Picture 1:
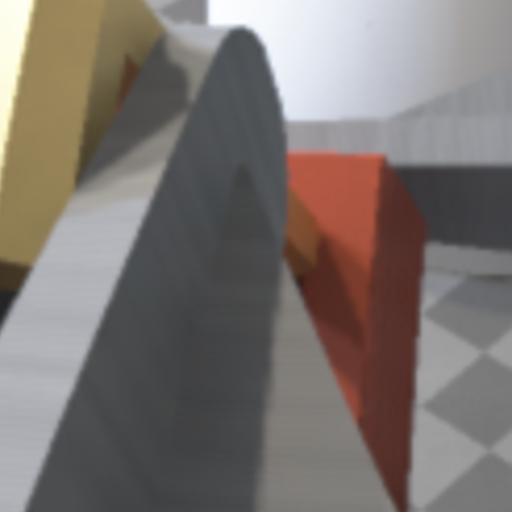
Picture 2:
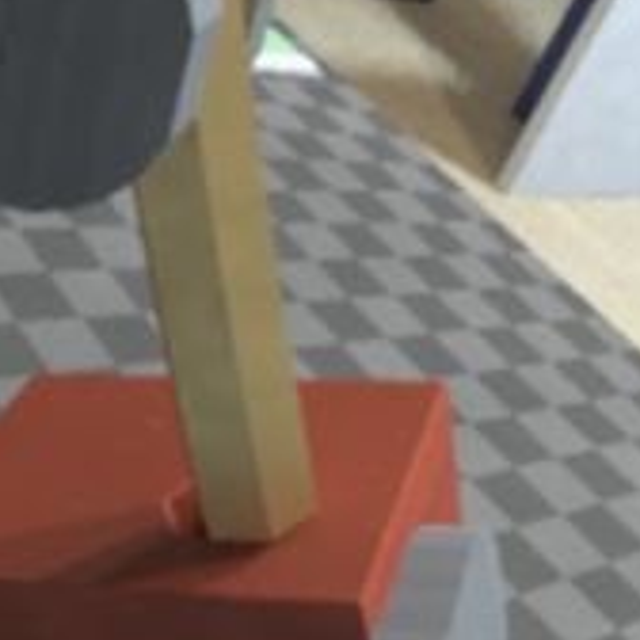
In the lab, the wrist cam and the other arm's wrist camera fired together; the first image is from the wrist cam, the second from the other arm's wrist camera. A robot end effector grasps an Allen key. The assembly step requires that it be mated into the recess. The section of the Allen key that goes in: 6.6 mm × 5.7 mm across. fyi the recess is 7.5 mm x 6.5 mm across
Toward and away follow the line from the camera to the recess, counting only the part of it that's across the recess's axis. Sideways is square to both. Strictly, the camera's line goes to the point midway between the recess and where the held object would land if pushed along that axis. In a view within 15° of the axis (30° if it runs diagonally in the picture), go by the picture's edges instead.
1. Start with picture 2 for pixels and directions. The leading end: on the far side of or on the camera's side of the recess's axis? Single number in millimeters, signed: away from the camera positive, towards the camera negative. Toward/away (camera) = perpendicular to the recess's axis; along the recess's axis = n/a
-2
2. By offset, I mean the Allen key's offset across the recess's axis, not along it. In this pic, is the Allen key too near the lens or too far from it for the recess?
Too near
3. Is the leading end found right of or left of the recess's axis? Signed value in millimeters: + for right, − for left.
1
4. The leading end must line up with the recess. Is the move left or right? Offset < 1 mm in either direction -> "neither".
Left
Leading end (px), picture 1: (279, 245)
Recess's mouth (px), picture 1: (256, 272)
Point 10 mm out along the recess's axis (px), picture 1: (211, 227)
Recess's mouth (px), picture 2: (231, 500)
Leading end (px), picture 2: (258, 514)
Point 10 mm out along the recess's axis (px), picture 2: (199, 329)
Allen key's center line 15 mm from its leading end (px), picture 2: (207, 245)
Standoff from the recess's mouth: 0 mm
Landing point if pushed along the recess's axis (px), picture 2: (259, 517)
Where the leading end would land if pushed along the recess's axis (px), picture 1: (280, 245)
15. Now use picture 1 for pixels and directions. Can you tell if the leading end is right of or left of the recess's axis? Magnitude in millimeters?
Right, 1 mm
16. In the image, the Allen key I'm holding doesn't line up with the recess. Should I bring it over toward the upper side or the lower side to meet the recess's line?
lower
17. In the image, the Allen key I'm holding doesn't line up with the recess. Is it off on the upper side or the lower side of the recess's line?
upper
